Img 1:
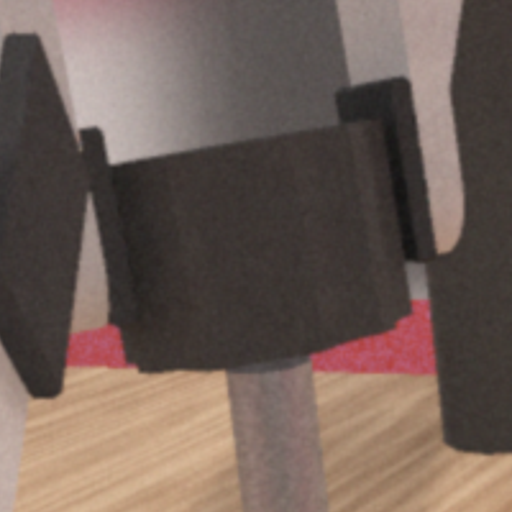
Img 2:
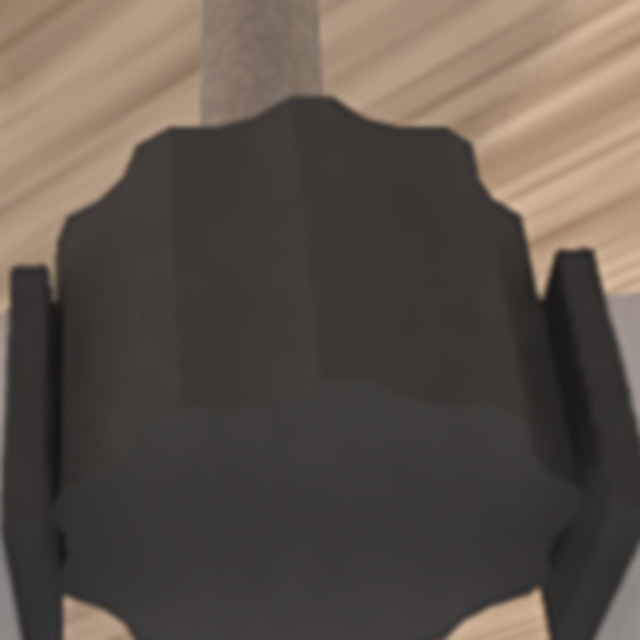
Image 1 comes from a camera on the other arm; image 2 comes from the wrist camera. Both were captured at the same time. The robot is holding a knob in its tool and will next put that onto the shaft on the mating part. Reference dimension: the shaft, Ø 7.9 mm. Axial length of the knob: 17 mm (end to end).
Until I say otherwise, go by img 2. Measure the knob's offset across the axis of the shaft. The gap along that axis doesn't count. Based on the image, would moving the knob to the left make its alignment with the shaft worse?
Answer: No
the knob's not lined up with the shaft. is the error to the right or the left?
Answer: to the right
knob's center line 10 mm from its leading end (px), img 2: (299, 428)
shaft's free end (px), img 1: (268, 363)
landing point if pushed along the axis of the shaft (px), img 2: (284, 238)
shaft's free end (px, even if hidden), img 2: (264, 295)
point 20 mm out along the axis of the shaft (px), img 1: (241, 143)
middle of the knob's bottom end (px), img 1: (270, 337)
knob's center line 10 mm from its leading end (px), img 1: (249, 224)
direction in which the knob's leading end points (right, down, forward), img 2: [-0.01, -0.84, 0.54]
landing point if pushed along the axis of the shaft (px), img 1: (274, 373)
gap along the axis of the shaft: 3.2 mm
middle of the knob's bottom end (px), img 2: (285, 280)
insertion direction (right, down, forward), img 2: [0.04, -0.82, 0.57]
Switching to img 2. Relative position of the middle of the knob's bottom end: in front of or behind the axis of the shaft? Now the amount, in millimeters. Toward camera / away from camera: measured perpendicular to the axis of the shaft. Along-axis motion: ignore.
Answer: 4.4 mm in front
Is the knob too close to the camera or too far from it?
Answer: Too close
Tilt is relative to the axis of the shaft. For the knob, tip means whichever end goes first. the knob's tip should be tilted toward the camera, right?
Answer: no
